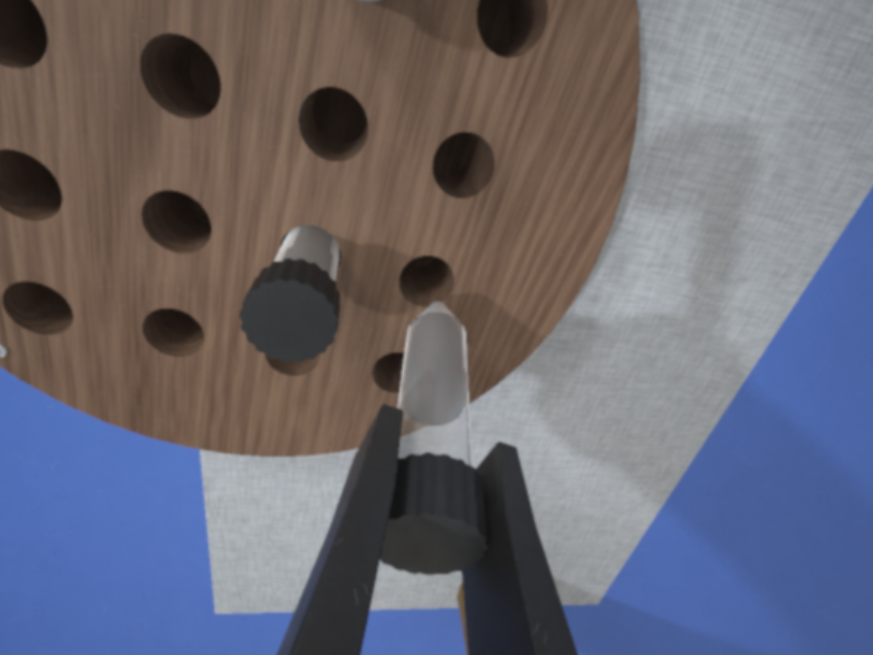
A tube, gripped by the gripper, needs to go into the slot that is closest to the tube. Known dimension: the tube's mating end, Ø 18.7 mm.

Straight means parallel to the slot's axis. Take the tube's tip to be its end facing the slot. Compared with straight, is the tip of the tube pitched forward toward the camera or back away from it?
The tip is pitched forward toward the camera.
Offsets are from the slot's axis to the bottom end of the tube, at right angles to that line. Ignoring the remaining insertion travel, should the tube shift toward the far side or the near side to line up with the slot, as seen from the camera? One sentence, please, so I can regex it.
It should shift toward the near side.
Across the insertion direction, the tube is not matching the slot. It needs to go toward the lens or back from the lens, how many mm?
Toward the lens, 5.8 mm.
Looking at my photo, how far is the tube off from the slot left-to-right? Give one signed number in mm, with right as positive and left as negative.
+1.3 mm
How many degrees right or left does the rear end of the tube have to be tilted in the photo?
10° right.
